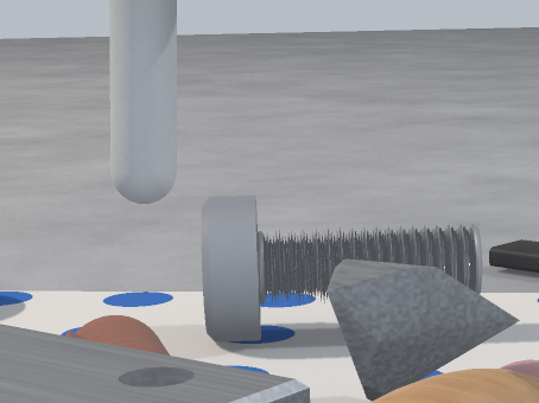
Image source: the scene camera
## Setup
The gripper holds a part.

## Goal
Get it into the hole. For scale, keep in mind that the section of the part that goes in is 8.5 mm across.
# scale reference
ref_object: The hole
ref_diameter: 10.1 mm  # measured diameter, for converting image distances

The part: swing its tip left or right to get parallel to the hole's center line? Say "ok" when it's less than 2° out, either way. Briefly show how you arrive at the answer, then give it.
Tip at (143, 203)
20 mm back along its center line: (143, 46)
If it were straight, that would be at (134, 46)
The difference has a component of 8.5 px right
At about 7.97 px/mm, that's 8.5 / 7.97 = 1.1 mm
Its back end leans asin(1.1 / 20) = 3° that way, so its tip points left
=> Right
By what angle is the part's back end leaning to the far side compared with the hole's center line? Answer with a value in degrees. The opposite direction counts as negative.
3
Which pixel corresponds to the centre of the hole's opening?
(156, 376)
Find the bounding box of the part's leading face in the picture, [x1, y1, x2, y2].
[128, 201, 158, 204]
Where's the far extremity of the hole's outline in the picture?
(155, 367)
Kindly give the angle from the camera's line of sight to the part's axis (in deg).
84
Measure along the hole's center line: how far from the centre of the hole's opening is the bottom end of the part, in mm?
23.4 mm
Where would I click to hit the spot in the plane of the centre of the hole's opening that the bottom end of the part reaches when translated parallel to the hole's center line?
(153, 376)
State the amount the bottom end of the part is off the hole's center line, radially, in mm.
0.6
